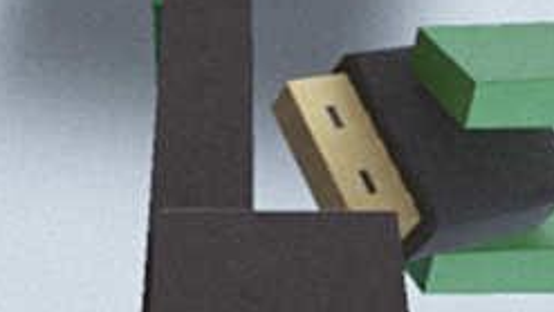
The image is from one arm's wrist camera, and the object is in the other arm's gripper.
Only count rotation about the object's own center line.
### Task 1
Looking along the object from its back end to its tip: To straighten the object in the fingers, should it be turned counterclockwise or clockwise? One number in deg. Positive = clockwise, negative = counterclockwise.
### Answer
+28
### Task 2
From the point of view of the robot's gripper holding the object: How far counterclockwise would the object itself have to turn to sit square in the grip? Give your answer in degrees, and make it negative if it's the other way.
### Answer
-28
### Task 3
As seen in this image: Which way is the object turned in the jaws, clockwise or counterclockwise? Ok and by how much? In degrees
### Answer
28° clockwise
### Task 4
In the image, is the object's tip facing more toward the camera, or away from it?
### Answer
toward
